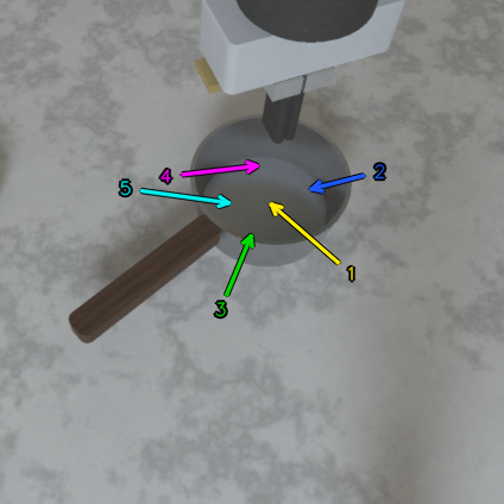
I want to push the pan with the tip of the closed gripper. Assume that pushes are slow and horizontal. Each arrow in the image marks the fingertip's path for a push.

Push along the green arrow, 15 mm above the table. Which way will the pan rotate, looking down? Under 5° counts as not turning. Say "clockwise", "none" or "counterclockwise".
none
